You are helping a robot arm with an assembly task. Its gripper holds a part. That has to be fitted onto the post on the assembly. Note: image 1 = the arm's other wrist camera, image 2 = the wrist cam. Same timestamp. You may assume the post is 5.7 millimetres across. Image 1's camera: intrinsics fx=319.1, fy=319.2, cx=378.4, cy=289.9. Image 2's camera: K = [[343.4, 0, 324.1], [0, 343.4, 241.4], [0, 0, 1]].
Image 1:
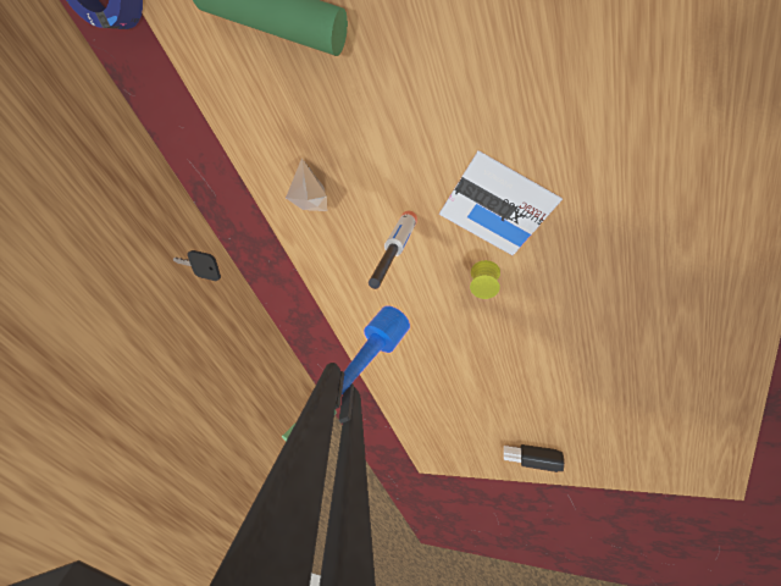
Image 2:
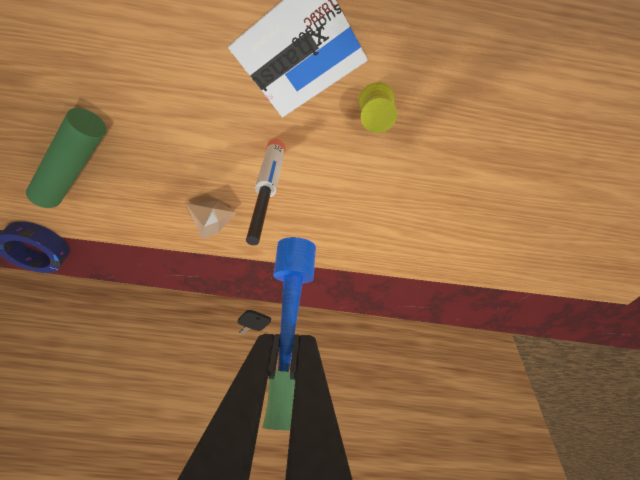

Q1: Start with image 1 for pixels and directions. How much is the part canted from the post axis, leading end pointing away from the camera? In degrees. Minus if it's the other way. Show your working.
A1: If it were straight, the part would be seen about 42° from end-on
It's seen about 57° from end-on
Its rear end leans 57 - 42 = 15° further from the camera, so its leading end points nearer to the camera
So: -15

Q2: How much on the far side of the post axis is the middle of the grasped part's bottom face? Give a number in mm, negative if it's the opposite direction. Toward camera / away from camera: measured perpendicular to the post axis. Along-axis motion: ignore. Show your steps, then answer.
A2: Image 1: leading end at (395, 318), post at (374, 283)
Image 2: leading end at (296, 245), post at (252, 240)
Let g be the gap along the axis, d the offset away from image 1's camera, and s the offset to the right in image 1
s ≈ 15.5 mm
In image 1 it looks 9.5 mm out along the axis: 0.62 g + 0.78 d - 0.07 s = 9.5
In image 2 it looks 17.8 mm across the axis (right is positive): 0.84 d + 0.54 s = 17.8
Solving: g = 2.9 mm, d = 11.2 mm
So: 11.2

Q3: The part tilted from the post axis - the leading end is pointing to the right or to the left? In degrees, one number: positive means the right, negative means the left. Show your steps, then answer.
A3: Leading end at (395, 318)
30 mm back along its center line: (356, 366)
If it were straight, that would be at (376, 367)
The difference has a component of 18.1 px to the left
At about 2.5 px/mm, that's 18.1 / 2.5 = 7.2 mm
Its rear end leans asin(7.2 / 30) = 14° that way, so its leading end points to the right
So: 14
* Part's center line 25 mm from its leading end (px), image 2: (290, 304)
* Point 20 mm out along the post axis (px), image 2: (243, 278)
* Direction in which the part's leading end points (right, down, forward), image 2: [0.06, -0.91, 0.41]
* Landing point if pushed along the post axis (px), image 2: (297, 240)
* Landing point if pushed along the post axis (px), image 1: (396, 314)

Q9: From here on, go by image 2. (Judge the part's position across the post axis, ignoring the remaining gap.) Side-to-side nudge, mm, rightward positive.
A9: -18.3 mm

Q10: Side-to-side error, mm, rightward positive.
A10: 18.3 mm

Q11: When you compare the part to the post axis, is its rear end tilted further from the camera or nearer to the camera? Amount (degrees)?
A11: Further, 20°

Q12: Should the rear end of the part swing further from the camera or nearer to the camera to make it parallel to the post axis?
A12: Nearer

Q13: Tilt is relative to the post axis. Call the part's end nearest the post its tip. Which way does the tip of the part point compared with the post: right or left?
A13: Left

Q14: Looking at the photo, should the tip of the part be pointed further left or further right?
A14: It should be pointed further right.
